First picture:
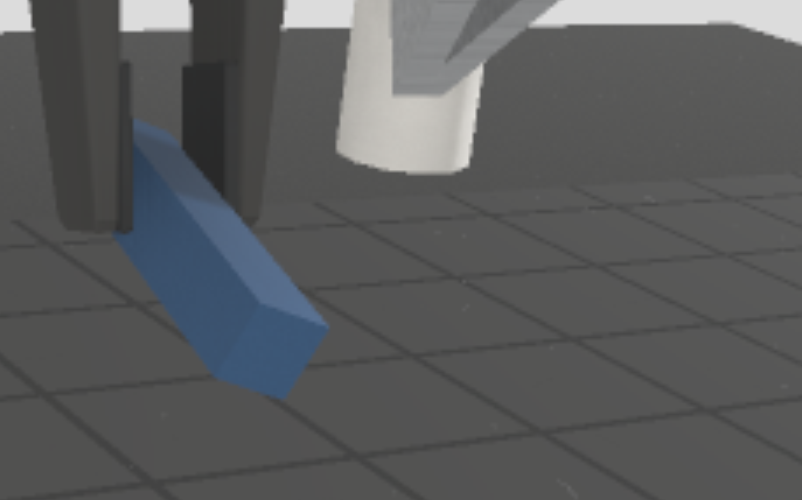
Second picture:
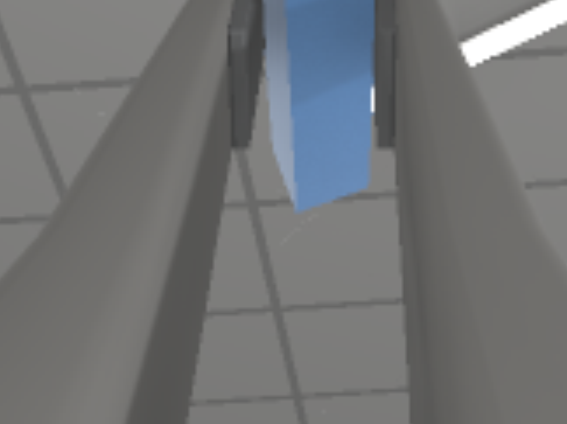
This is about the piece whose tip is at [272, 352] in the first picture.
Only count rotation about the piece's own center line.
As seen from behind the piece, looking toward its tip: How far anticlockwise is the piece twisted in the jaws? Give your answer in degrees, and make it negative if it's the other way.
21

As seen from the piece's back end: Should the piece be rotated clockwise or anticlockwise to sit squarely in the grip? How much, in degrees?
clockwise, 21°

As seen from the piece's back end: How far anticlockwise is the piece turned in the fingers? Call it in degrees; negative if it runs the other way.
21

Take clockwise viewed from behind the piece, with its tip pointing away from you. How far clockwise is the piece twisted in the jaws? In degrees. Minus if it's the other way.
-21
